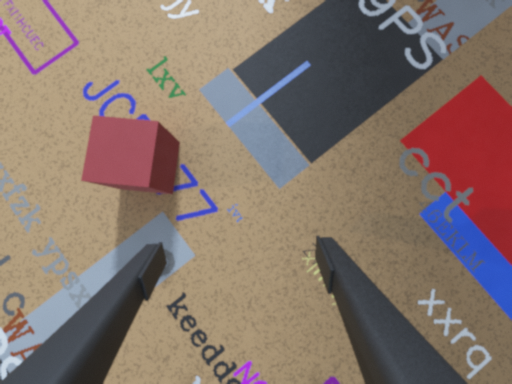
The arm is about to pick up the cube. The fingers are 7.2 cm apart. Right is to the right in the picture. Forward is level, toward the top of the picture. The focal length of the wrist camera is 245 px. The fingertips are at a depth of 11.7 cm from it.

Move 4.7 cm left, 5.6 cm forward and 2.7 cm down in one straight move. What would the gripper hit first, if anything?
The cube

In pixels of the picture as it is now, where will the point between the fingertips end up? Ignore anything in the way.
(167, 151)
